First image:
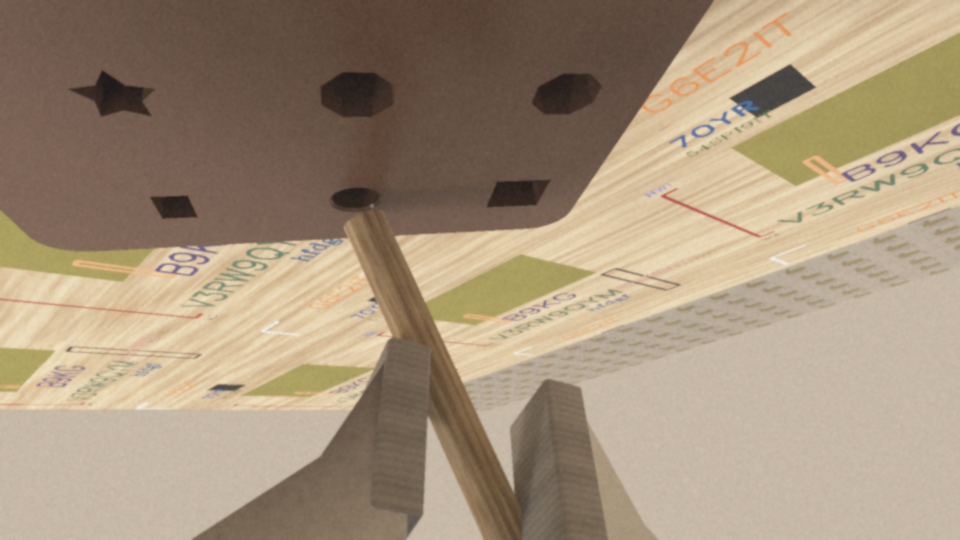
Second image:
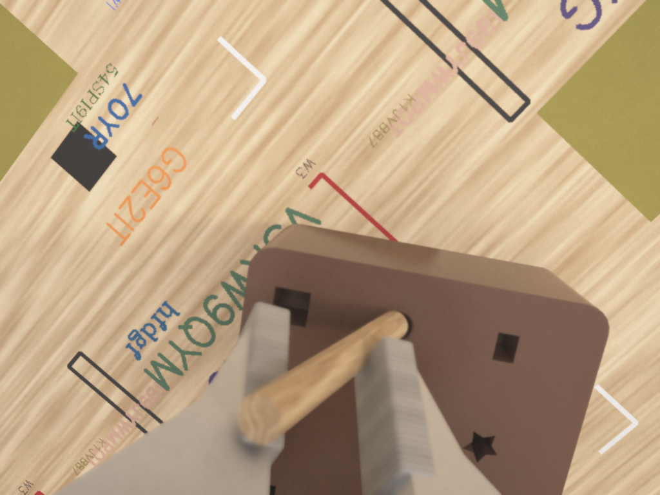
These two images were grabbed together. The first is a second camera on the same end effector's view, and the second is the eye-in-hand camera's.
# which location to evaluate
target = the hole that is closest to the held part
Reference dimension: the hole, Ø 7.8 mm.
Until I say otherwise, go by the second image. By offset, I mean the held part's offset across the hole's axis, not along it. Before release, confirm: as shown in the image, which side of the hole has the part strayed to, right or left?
Left
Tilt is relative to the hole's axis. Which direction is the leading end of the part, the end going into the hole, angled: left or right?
right
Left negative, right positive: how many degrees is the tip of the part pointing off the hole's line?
17°
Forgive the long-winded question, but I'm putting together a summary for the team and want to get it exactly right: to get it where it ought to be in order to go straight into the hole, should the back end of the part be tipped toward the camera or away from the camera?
Away
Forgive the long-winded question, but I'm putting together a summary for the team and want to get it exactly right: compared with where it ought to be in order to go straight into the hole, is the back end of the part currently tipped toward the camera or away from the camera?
Toward
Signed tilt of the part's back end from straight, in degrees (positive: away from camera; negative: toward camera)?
-8°
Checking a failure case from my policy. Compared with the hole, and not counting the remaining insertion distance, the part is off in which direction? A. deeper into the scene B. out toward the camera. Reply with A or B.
B
